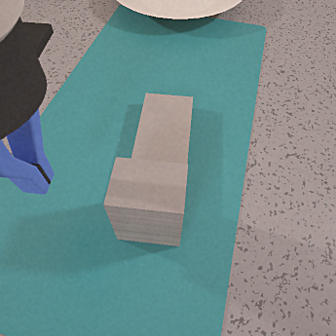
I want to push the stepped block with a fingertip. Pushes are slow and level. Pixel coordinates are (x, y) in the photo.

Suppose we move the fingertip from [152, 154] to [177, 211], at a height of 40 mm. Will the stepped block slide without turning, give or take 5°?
Yes.

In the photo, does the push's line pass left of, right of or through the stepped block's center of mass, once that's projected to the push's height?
Through it

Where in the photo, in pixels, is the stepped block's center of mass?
[156, 173]

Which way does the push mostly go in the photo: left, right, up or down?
down
